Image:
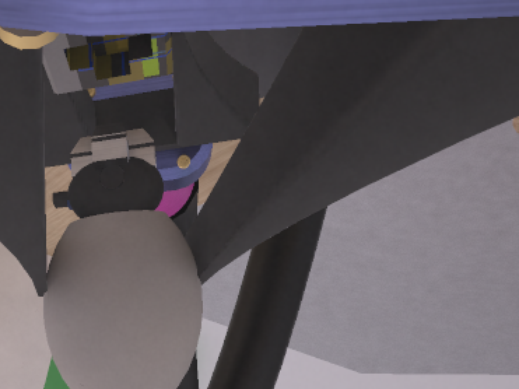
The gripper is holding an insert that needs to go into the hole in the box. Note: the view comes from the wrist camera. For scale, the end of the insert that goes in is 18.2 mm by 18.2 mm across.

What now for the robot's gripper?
It's lined up and straight, so push it straight in.

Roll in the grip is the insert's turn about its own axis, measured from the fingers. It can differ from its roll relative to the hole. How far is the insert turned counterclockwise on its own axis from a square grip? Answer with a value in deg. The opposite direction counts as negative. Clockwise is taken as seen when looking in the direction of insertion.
12.5

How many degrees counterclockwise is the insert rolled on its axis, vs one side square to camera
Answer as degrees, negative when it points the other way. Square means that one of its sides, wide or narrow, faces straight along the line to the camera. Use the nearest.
5.7
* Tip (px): (113, 139)
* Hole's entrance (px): (108, 52)
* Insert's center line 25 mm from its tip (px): (118, 248)
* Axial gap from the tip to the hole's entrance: 20 mm
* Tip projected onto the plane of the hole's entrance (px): (108, 52)
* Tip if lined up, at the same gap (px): (113, 139)
